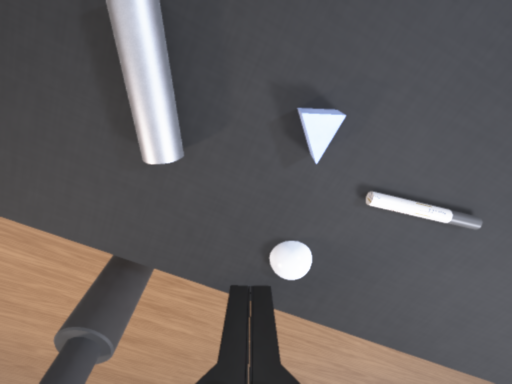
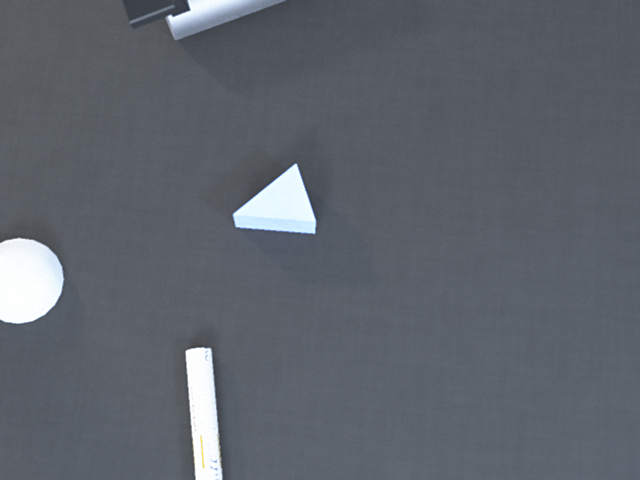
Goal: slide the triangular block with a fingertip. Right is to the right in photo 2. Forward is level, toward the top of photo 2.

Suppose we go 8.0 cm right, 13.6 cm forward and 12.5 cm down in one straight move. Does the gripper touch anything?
No.
